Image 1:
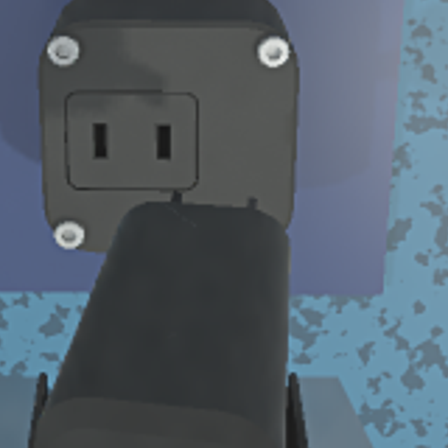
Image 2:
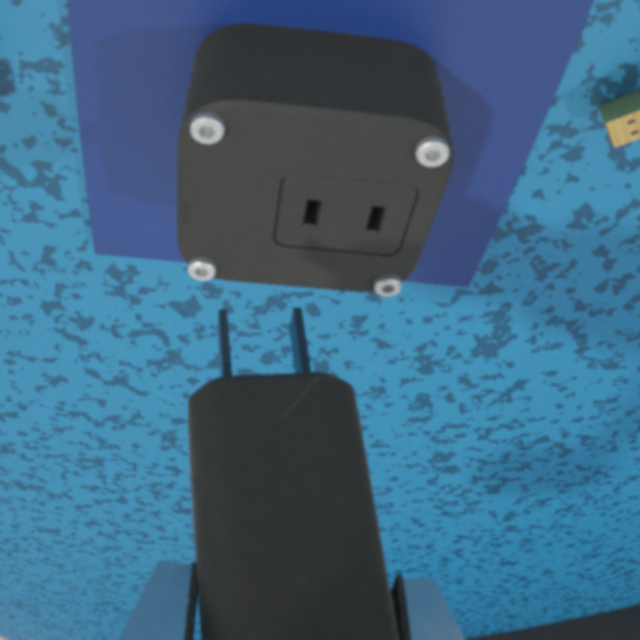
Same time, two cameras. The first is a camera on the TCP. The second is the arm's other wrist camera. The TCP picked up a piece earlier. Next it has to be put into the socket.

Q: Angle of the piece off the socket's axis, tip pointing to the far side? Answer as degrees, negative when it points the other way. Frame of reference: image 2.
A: -1

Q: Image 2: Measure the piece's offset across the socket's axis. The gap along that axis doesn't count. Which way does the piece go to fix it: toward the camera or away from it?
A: Away from the camera, 2.5 mm.

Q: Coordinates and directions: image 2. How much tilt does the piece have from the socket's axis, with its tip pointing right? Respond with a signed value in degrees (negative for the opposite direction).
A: -8

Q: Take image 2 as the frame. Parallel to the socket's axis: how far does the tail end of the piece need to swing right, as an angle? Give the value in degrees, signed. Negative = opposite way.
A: -8
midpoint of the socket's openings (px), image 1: [131, 142]
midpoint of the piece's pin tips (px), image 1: [214, 210]
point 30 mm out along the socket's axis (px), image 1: [121, 217]
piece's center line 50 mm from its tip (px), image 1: [171, 425]
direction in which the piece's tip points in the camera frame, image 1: [0.15, -0.26, 0.95]
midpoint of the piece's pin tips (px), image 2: [258, 317]
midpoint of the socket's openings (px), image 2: [344, 216]
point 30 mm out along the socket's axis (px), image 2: [347, 345]
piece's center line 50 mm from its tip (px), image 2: [291, 606]
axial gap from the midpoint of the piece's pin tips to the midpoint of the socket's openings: 26.3 mm
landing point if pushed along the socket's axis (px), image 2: [265, 206]
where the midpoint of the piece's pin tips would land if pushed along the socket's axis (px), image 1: [209, 145]
